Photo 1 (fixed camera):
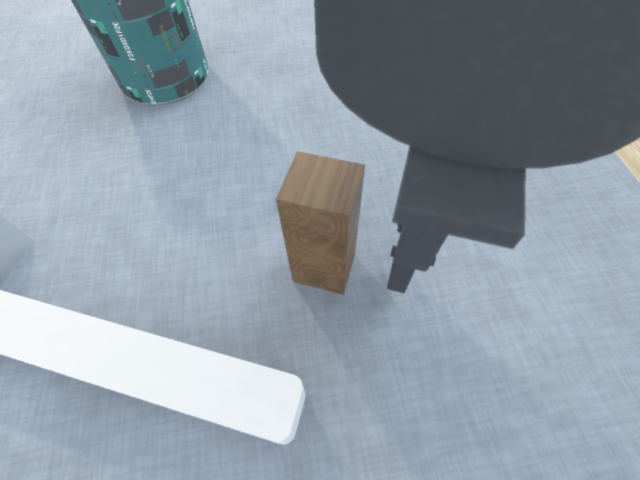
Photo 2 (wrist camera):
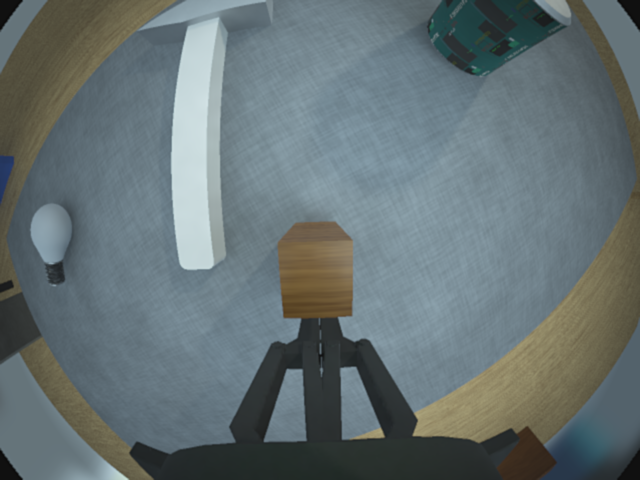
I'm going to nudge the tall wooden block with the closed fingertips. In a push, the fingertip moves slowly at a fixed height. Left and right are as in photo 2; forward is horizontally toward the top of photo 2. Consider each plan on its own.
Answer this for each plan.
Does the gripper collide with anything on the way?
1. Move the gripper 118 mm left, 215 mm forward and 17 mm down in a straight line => Yes
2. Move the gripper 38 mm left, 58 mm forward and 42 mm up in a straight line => Yes
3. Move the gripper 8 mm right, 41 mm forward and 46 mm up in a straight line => Yes
